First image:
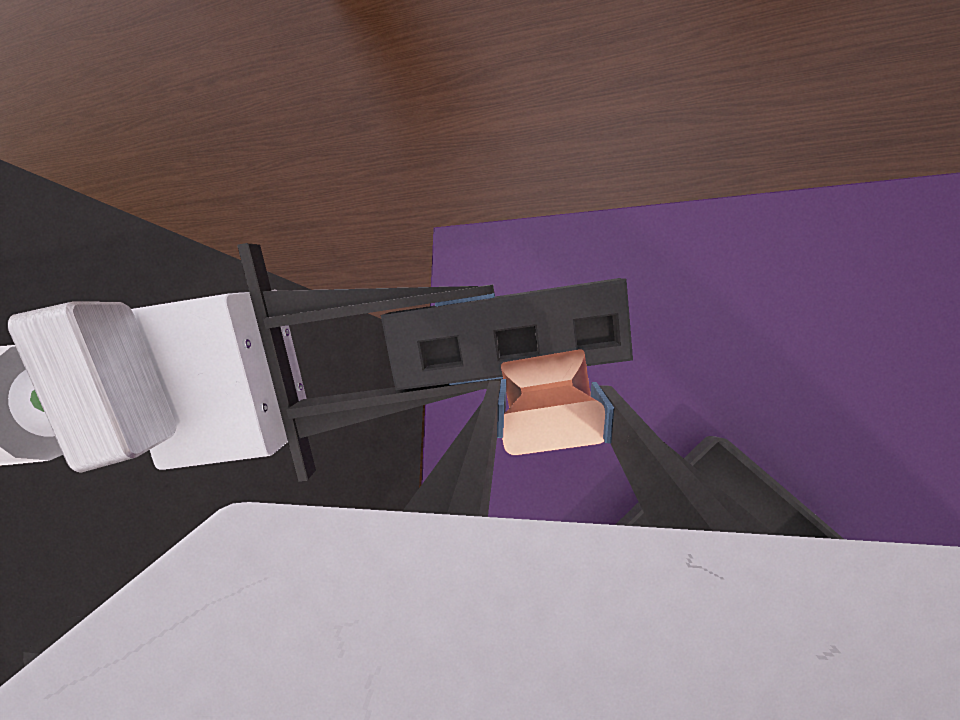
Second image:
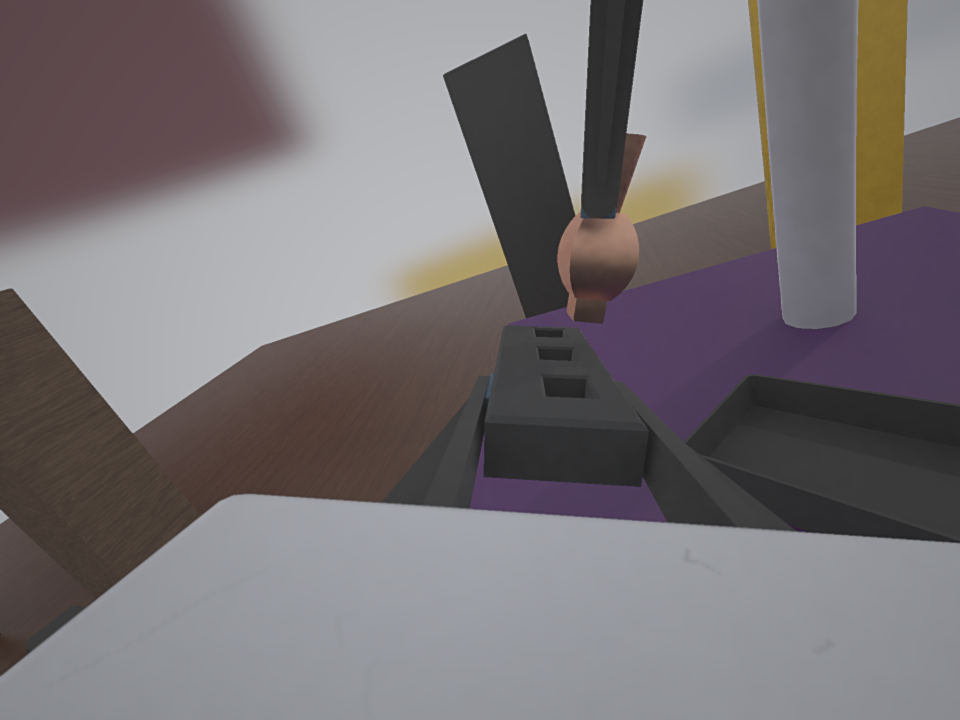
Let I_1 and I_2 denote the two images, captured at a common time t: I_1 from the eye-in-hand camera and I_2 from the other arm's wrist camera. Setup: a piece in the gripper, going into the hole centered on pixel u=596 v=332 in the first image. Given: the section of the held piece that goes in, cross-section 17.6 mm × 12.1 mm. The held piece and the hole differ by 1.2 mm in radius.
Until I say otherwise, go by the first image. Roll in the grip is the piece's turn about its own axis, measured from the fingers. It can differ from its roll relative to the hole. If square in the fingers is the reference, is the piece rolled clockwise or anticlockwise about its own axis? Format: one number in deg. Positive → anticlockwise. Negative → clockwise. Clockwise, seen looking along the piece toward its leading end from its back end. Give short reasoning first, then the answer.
Across its leading end, its midline runs from [526, 370] to [561, 364]
Square in the fingers, that would run from [526, 366] to [561, 368]
So it's rolled about 12° anticlockwise
=> 12
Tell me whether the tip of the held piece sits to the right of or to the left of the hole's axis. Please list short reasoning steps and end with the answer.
Leading end at [543, 367], hole at [596, 332]
Gap along the axis ≈ 12.5 mm
Pushed straight in, it lands at [542, 361]
Its miss has a component of 53.1 px to the left
Scale that way ≈ 2.02 px/mm
Offset = 53.1 / 2.02 = 26.3 mm
=> left
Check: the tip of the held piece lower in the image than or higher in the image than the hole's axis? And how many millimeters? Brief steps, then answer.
Leading end at [543, 367], hole at [596, 332]
Gap along the axis ≈ 12.5 mm
Pushed straight in, it lands at [542, 361]
Its miss has a component of 30.2 px toward the bottom of the picture
Scale that way ≈ 1.96 px/mm
Offset = 30.2 / 1.96 = 15.4 mm
=> lower, 15.4 mm
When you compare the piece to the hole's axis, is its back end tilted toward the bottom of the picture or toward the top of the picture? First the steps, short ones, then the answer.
Leading end at [543, 367]
50 mm back along its center line: [550, 408]
If it were straight, that would be at [552, 398]
The difference has a component of 10.2 px toward the bottom of the picture
At about 2.62 px/mm, that's 10.2 / 2.62 = 3.9 mm
Its back end leans asin(3.9 / 50) = 4° that way, so its leading end points toward the top of the picture
=> down
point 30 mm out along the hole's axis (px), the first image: [609, 342]
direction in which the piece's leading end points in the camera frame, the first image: [0.10, -0.29, 0.95]
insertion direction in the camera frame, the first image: [0.09, -0.21, 0.97]
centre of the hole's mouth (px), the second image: [550, 332]
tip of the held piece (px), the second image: [583, 318]
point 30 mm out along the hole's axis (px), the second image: [554, 270]
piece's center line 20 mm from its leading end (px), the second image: [591, 269]
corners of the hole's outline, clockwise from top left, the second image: [534, 328], [563, 328], [567, 337], [536, 336]
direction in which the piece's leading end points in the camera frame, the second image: [-0.09, 0.95, 0.30]
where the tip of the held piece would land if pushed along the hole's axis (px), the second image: [581, 347]
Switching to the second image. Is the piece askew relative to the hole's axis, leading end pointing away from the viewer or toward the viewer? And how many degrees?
away, 1°
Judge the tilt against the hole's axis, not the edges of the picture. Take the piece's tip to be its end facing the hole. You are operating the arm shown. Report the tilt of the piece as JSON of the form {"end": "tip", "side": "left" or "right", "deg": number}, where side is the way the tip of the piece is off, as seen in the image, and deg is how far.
{"end": "tip", "side": "left", "deg": 4}
